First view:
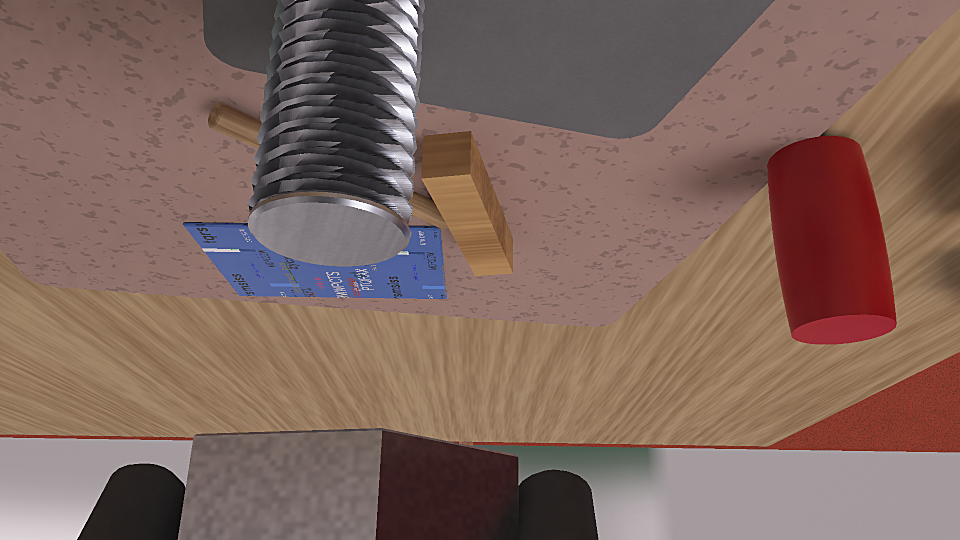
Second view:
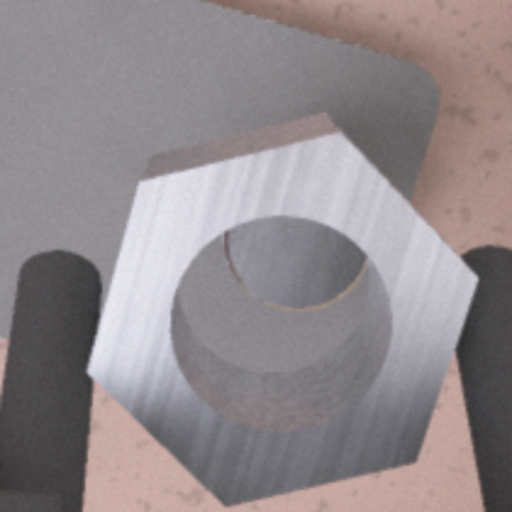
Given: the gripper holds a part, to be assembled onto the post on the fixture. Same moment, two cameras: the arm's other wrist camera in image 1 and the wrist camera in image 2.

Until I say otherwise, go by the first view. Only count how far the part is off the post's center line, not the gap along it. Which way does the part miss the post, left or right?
right
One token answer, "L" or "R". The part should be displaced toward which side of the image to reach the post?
L
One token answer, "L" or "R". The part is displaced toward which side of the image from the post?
R
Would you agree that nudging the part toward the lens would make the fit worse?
No
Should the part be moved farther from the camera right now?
No
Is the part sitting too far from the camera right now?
Yes
